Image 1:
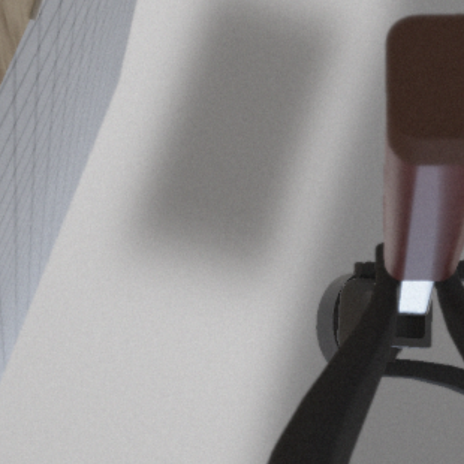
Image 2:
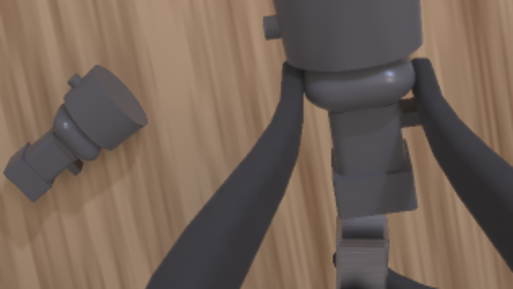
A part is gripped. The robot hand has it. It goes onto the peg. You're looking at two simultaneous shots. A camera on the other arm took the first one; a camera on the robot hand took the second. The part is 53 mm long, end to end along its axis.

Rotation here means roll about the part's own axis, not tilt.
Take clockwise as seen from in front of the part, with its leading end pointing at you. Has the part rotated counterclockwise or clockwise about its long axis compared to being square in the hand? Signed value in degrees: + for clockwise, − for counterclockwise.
-1
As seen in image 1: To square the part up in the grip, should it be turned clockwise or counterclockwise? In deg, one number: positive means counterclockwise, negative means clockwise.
-1
